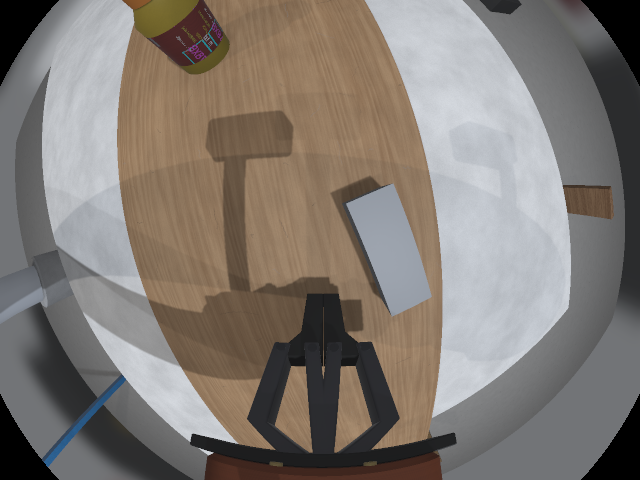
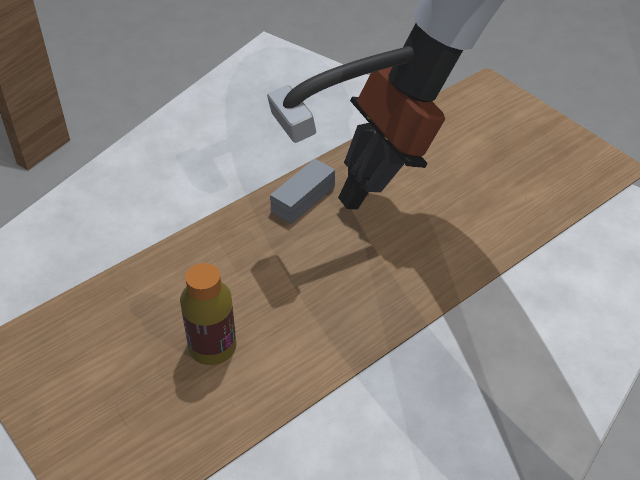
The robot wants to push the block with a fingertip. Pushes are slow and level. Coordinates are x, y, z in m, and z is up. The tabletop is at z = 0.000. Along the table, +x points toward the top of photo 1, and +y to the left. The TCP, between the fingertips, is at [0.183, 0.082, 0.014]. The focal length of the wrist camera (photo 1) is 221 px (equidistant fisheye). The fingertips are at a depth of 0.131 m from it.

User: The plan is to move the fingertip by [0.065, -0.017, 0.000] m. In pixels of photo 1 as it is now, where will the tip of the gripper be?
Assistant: [354, 191]

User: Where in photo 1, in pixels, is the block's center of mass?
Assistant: [388, 250]

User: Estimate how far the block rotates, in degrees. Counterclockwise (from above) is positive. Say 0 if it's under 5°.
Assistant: -20

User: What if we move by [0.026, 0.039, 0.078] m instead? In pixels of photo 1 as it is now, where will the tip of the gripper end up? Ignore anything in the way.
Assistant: [183, 329]
